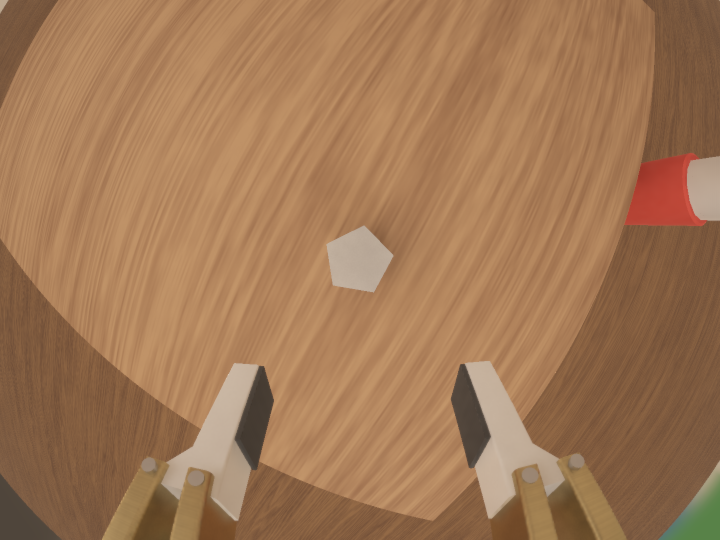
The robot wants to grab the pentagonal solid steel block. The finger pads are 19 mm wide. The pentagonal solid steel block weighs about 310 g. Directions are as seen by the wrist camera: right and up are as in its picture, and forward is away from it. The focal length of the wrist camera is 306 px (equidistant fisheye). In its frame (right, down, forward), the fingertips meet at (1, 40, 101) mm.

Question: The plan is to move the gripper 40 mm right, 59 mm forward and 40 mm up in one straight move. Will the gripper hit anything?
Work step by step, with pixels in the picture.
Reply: Path of the gripper's tip: (362, 386) to (436, 270)
Height above the table: 129 mm to 66 mm
Nothing is in the way.
Answer: No

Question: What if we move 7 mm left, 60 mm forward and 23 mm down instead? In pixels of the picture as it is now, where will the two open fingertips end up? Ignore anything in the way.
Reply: (289, 384) and (407, 384)

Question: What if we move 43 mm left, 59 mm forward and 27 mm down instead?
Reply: (231, 386) and (343, 392)

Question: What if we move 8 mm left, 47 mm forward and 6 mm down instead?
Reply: (280, 361) and (410, 361)

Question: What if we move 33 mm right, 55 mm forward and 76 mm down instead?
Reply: (361, 466) and (468, 458)
